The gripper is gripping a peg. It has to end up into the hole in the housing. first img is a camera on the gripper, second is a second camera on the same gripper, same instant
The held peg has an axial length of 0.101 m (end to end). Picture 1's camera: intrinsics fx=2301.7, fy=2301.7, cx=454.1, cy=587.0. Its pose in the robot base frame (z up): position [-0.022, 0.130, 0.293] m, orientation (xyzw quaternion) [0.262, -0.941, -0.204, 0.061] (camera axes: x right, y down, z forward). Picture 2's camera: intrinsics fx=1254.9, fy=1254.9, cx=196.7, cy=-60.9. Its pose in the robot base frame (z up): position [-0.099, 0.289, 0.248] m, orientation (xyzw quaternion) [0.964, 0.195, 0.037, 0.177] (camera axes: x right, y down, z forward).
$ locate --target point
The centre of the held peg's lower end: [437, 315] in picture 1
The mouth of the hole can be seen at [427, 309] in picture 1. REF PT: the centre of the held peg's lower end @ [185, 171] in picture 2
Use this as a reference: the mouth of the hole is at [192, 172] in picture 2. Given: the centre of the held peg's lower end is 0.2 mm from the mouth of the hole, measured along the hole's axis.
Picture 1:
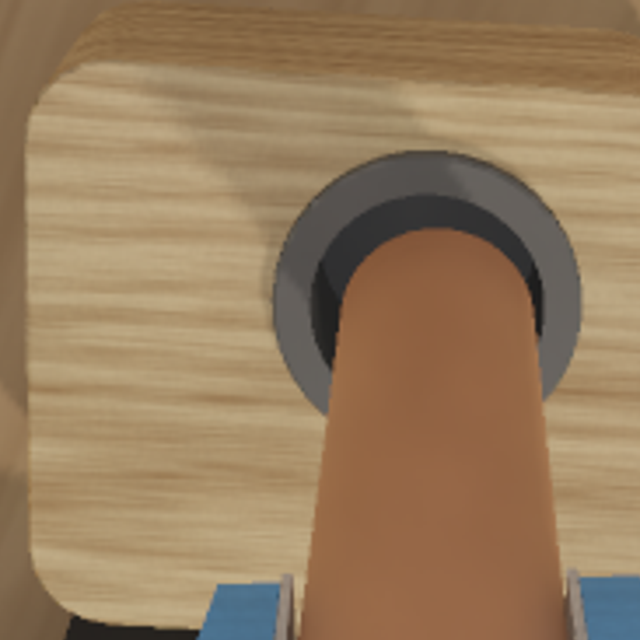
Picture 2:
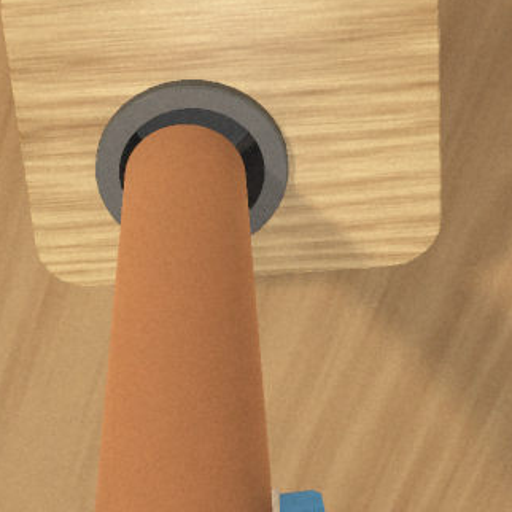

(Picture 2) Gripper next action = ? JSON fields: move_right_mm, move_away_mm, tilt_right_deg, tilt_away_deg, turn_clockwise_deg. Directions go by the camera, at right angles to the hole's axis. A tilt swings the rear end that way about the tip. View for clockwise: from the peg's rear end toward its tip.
{"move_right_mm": 1.1, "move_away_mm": 0.4, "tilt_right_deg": 0, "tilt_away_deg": 0, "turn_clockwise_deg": 0}
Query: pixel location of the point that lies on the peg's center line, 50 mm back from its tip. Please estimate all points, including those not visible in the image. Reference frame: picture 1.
[434, 513]
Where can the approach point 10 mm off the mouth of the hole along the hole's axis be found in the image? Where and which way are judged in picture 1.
[427, 341]
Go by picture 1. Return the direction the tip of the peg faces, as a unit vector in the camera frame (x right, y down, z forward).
[0.00, -0.42, 0.91]
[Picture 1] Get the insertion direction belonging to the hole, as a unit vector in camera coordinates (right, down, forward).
[-0.01, -0.42, 0.91]
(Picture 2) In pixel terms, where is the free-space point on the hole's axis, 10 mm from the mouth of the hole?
[191, 207]
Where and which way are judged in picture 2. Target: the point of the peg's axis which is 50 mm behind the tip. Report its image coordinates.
[184, 383]
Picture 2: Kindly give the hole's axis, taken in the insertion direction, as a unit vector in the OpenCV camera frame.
[0.00, -0.36, 0.93]
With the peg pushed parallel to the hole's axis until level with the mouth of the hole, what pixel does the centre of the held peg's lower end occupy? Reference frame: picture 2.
[185, 170]
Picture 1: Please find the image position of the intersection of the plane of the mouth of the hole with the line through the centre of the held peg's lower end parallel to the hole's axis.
[437, 315]
